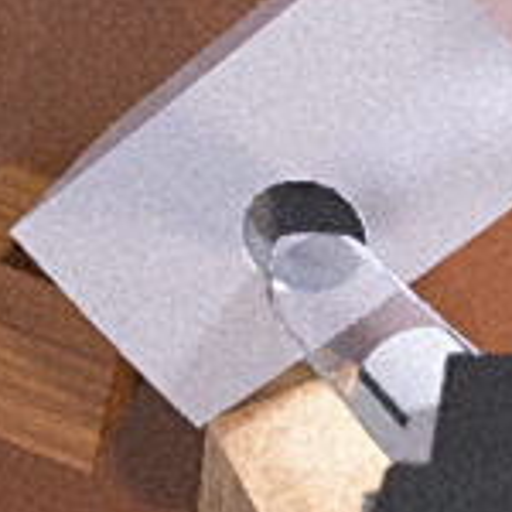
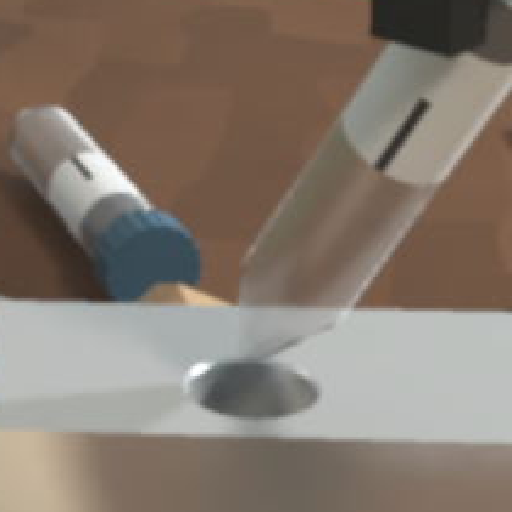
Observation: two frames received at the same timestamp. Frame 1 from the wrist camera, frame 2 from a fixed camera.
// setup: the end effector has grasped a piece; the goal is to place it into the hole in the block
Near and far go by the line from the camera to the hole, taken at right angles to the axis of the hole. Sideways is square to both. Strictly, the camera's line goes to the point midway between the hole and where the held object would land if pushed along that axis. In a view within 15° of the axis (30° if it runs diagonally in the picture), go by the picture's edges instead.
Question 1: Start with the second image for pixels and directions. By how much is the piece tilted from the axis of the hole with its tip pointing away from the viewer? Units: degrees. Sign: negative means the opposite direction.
18
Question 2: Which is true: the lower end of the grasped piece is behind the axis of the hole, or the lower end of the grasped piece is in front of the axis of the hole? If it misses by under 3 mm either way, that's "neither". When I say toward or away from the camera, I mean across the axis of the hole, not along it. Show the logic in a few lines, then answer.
The second image: tip at (248, 352), hole at (251, 387)
The first image: tip at (287, 247), hole at (303, 238)
Let g be the gap along the axis, d the offset away from the second image's camera, and s the offset to the right in the second image
s ≈ -0.8 mm
In the second image it looks 6.5 mm out along the axis: 0.89 g + 0.45 d = 6.5
In the first image it looks -2.0 mm across the axis (right is positive): -0.87 d + 0.5 s = -2.0
Solving: g = 6.4 mm, d = 1.8 mm
So: neither
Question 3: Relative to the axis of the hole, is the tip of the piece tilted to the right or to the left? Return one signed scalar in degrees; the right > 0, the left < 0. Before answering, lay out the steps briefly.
Tip at (248, 352)
50 mm back along its center line: (376, 168)
If it were straight, that would be at (258, 98)
The difference has a component of 119.3 px to the right
At about 5.79 px/mm, that's 119.3 / 5.79 = 20.6 mm
Its back end leans asin(20.6 / 50) = 24° that way, so its tip points to the left
So: -24
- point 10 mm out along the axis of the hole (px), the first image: (293, 260)
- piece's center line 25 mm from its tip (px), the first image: (337, 302)
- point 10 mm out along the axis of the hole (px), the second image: (253, 338)
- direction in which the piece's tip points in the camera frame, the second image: [-0.37, 0.70, 0.62]
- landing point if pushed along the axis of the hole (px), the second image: (247, 382)
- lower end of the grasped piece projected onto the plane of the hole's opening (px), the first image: (293, 233)
